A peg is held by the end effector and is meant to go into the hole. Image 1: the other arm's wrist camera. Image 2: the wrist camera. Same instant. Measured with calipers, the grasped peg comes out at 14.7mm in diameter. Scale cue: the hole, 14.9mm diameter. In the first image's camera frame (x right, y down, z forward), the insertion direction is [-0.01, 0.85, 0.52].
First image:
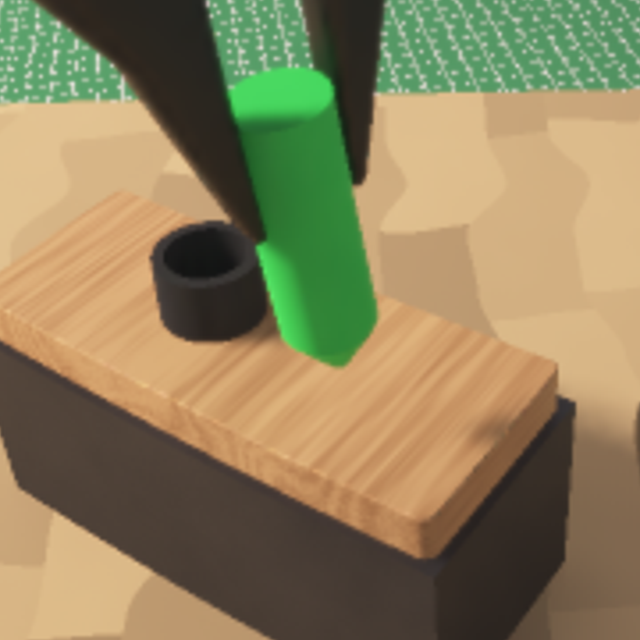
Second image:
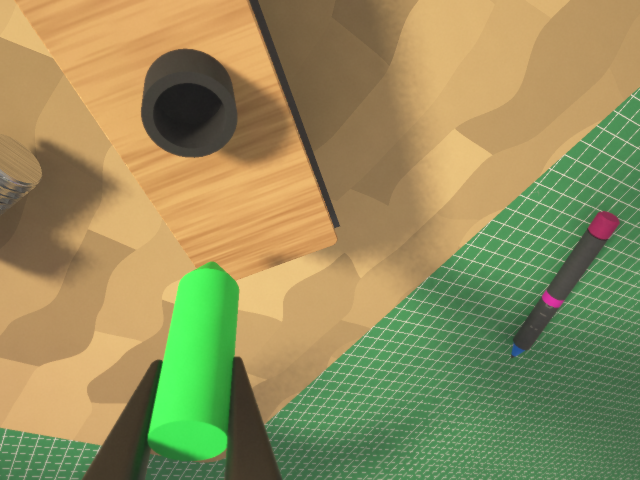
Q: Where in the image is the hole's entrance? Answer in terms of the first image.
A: (205, 252)
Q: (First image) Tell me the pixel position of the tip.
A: (339, 361)
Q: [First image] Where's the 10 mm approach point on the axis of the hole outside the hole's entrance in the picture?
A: (198, 205)
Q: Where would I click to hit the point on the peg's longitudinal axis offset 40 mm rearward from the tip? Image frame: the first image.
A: (287, 149)
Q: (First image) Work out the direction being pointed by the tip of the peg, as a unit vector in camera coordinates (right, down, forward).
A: [0.09, 0.80, 0.59]
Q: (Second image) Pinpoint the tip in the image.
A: (212, 265)
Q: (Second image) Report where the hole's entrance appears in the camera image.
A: (190, 117)
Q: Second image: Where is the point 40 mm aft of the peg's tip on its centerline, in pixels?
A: (193, 403)
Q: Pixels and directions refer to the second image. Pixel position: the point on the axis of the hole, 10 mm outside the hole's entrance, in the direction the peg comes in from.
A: (190, 140)
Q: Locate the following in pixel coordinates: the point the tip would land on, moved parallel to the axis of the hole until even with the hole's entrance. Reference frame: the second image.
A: (211, 259)
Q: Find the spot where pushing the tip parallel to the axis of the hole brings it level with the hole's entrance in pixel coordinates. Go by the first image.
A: (340, 373)
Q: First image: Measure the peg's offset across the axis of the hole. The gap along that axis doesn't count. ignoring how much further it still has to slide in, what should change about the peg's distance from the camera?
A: make it farther
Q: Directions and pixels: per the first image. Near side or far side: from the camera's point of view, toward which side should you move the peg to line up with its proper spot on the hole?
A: Far side
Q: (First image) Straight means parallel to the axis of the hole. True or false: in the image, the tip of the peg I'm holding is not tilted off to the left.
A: True
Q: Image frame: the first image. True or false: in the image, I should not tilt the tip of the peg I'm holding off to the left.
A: False
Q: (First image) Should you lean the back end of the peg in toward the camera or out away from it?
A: away
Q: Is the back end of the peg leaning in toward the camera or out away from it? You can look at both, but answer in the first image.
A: toward
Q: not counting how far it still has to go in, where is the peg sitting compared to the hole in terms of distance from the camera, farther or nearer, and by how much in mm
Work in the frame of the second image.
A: farther, 40.2 mm
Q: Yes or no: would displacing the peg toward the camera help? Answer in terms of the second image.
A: Yes
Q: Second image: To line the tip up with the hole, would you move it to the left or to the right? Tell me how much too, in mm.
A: Left, 3.2 mm
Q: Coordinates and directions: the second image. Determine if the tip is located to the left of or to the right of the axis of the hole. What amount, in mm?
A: Right, 3.2 mm
